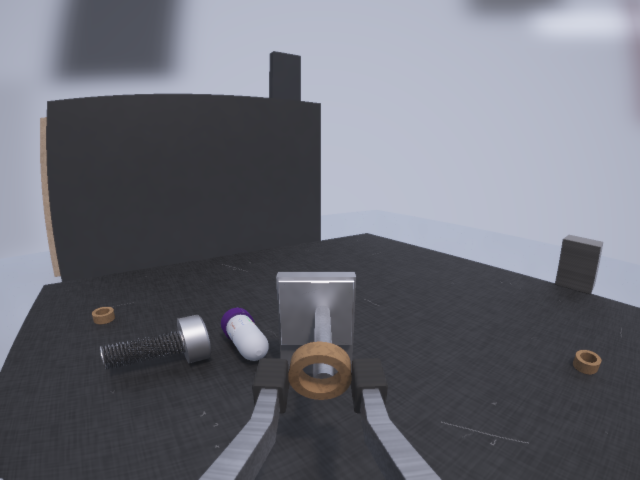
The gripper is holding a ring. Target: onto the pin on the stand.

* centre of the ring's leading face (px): [320, 364]
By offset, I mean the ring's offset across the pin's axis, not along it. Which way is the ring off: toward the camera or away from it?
Toward the camera, 11 mm.
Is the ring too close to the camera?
Yes.
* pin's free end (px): [323, 381]
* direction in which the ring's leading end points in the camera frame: [0.04, -0.32, 0.95]
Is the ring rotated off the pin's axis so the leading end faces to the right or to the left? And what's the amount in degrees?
3 deg right
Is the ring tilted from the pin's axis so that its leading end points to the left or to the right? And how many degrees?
3 deg right
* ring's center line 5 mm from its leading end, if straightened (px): [320, 372]
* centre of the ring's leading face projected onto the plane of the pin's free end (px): [320, 357]
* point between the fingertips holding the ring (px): [320, 373]
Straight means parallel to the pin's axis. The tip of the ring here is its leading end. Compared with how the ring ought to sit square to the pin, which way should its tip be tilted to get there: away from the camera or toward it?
Away from the camera
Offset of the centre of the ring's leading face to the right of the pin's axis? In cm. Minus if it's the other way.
-0.1
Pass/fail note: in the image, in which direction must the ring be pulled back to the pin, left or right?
Right
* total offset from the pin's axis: 1.1 cm
